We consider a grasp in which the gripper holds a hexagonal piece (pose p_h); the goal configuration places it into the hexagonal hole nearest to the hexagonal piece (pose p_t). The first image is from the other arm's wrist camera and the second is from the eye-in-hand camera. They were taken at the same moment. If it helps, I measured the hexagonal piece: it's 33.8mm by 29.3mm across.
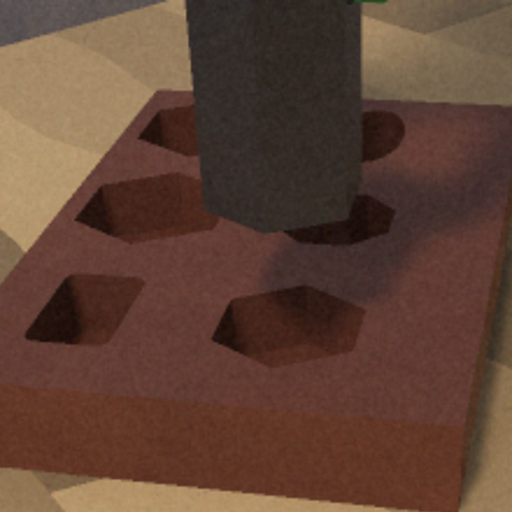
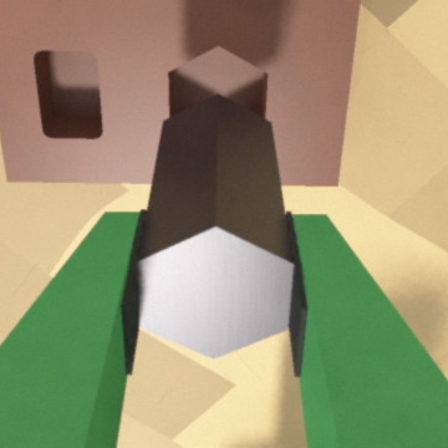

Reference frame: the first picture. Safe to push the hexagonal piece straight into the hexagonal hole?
Yes. It's lined up and straight, so guide it straight in.

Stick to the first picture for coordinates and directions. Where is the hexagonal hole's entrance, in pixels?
[289, 324]

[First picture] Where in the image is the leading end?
[283, 196]

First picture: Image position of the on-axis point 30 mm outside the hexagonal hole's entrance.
[284, 195]

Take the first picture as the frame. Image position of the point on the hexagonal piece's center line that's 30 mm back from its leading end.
[277, 45]

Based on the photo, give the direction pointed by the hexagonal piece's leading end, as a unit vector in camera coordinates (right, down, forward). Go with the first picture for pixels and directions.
[0.03, 0.75, 0.66]

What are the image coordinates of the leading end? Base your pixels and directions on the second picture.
[216, 148]

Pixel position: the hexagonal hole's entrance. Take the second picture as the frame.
[217, 98]

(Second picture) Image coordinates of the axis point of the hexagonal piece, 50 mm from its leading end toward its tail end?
[215, 278]

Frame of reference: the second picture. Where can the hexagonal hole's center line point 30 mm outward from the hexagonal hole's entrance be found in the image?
[216, 147]

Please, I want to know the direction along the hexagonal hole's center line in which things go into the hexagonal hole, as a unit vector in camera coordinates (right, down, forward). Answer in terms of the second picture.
[-0.01, -0.43, 0.90]

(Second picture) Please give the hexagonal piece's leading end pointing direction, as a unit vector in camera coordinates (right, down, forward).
[-0.01, -0.43, 0.90]

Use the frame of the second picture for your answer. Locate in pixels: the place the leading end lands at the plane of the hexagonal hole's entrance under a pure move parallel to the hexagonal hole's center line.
[217, 100]

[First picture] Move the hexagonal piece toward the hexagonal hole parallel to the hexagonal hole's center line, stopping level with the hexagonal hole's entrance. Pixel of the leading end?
[289, 325]
